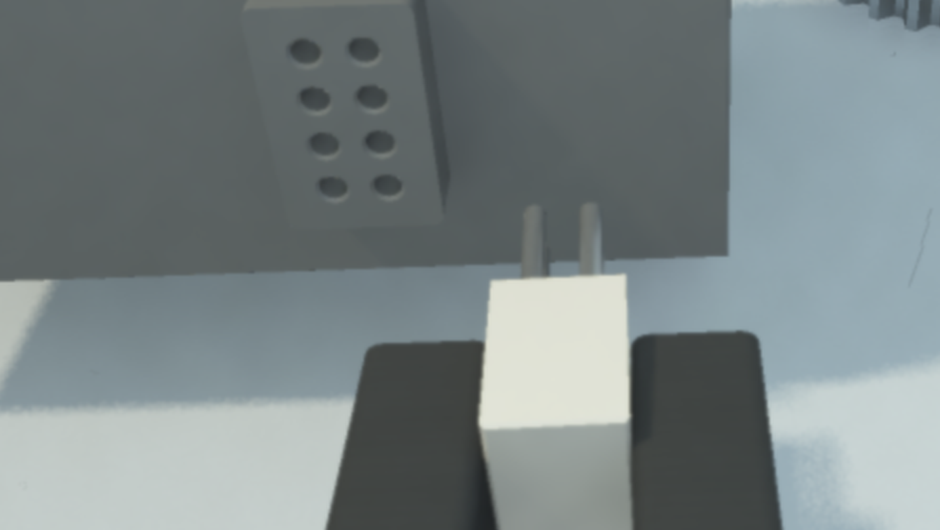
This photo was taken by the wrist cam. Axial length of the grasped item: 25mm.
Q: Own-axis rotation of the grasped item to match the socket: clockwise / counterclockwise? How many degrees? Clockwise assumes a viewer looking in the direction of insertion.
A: Clockwise, 0.2°
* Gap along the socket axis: 3.0 mm

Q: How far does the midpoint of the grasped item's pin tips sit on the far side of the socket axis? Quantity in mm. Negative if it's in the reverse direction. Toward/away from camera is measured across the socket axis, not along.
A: 11.3

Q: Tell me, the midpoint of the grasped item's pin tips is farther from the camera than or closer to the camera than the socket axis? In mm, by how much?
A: Farther, 11.3 mm

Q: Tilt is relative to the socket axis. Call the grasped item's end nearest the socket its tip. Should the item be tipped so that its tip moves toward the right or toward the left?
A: Its tip should move toward the right.

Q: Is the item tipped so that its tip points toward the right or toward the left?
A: Its tip points toward the left.

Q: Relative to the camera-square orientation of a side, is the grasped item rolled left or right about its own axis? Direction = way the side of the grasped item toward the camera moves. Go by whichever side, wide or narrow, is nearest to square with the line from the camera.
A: Left
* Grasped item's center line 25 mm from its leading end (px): x=563, y=505
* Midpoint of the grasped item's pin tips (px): x=568, y=269
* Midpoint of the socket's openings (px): x=347, y=123
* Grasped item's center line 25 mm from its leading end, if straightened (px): x=558, y=492

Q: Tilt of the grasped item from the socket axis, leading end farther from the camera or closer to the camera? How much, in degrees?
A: Closer, 3.8°

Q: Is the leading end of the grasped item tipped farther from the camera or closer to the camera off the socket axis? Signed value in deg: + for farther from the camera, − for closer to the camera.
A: -3.8
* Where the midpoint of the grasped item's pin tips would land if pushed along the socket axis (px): x=569, y=247
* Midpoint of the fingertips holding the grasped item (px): x=567, y=393
